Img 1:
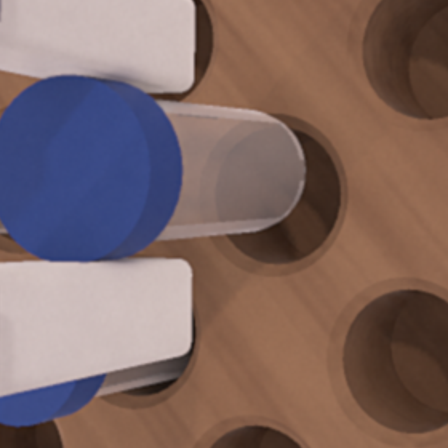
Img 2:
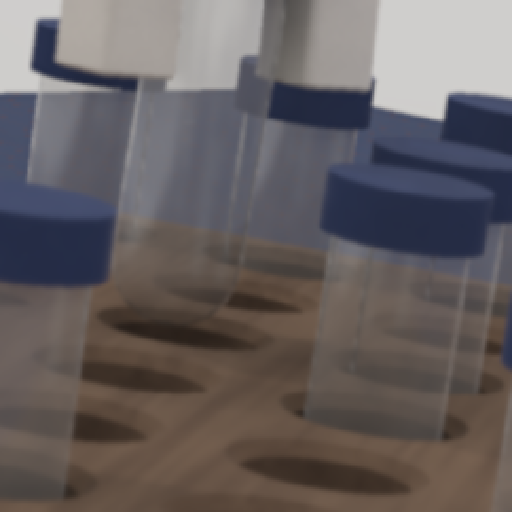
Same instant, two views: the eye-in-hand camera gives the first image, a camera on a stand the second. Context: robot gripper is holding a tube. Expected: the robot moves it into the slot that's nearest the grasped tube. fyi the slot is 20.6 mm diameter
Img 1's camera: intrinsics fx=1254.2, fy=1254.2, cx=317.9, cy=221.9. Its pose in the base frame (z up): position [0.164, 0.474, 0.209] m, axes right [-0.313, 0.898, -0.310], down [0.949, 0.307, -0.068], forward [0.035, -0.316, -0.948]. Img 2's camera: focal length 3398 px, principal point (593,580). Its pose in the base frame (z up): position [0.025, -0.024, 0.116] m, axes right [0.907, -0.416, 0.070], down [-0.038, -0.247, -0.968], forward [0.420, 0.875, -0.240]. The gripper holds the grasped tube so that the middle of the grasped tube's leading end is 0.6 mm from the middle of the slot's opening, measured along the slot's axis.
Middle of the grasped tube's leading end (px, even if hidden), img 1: (269,171)
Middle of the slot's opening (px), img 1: (271,195)
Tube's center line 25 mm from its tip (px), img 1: (189,170)
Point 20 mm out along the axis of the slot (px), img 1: (209,191)
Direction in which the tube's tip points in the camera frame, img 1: [0.38, -0.04, 0.93]
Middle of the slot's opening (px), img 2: (185,328)
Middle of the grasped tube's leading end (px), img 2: (165,323)
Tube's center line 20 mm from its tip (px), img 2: (190,176)
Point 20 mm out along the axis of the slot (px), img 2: (206,182)
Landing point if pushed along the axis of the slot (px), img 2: (164,328)
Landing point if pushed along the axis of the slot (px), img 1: (271,171)
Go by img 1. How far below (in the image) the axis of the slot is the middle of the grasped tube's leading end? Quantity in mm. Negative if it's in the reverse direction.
-3.5
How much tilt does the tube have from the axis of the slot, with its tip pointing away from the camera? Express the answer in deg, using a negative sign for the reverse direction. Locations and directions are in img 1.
0
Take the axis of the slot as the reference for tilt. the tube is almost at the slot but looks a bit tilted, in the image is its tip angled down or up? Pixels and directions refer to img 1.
its tip is angled up.
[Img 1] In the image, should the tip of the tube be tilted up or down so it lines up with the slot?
down
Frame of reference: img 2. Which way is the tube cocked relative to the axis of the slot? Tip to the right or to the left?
Left
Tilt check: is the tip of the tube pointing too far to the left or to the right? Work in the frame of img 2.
left
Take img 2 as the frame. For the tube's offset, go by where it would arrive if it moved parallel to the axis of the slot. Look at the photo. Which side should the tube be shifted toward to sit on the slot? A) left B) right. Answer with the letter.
B
